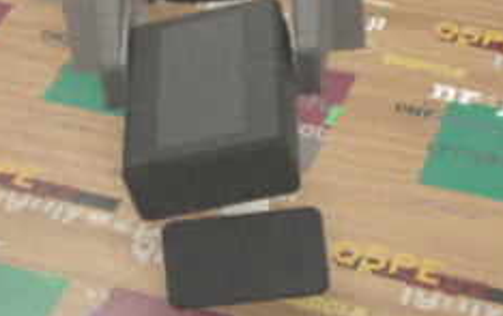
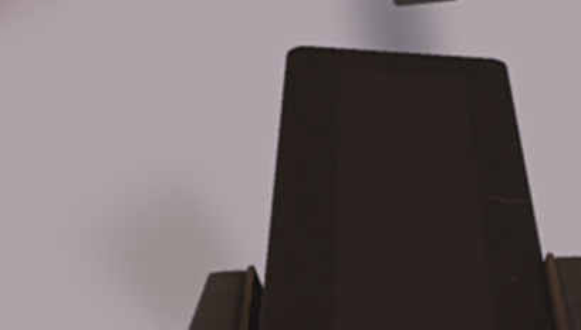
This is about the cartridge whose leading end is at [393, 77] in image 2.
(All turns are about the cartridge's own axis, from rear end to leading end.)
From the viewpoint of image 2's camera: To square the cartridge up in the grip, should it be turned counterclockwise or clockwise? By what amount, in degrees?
Counterclockwise, 10°
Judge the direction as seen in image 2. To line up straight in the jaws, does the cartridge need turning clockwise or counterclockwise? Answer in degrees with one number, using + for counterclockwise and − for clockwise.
10
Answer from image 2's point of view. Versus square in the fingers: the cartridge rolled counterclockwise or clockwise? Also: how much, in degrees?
Clockwise, 10°
